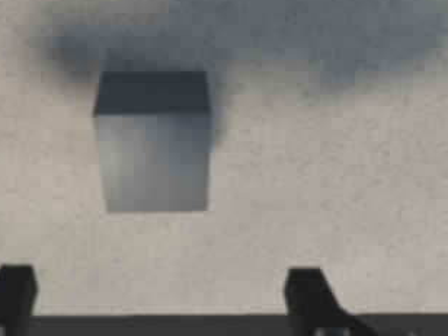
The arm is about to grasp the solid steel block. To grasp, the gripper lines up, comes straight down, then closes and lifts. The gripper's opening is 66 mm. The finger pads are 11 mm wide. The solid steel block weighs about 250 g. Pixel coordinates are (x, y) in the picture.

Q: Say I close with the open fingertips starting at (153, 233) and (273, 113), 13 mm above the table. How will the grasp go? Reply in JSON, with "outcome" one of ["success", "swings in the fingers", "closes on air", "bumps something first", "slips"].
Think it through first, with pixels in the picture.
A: Way in: clear.
The fingers overlap it by 12 mm from their tips.
They meet a corner or a slope.
That's too steep for friction to hold.
Answer: {"outcome": "slips"}
